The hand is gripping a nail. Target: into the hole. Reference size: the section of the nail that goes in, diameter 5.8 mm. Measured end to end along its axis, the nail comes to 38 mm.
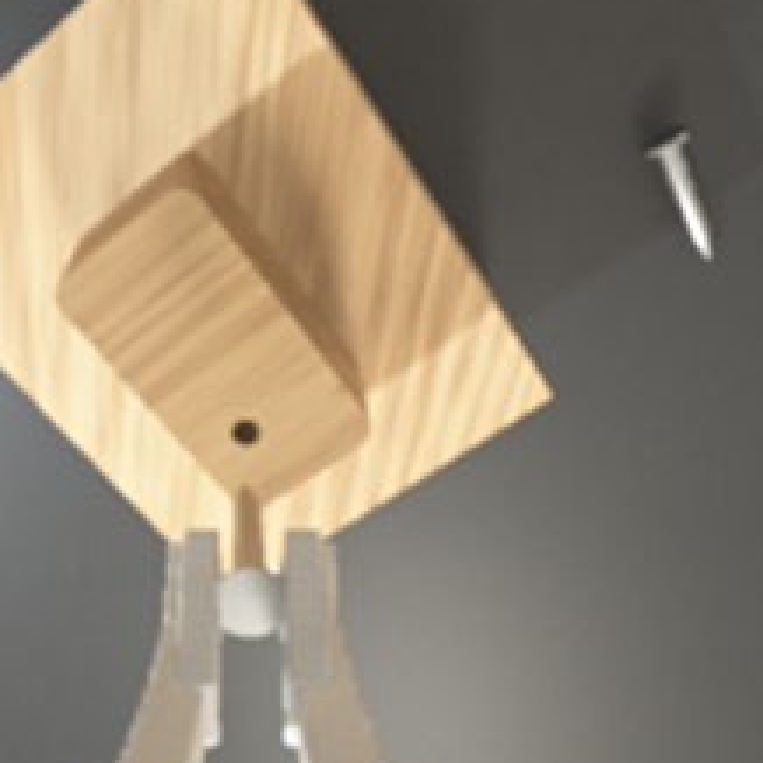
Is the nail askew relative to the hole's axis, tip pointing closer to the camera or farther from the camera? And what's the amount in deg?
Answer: 1.5 degrees farther

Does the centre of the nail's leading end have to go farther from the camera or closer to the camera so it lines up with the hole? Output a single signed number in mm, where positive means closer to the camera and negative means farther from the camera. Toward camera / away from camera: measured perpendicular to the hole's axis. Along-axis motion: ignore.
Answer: 1.4
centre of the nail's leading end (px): (244,486)
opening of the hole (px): (245,432)
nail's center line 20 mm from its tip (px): (247,542)
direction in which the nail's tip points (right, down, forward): [-0.03, -0.55, 0.84]
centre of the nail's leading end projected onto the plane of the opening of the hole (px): (245,439)
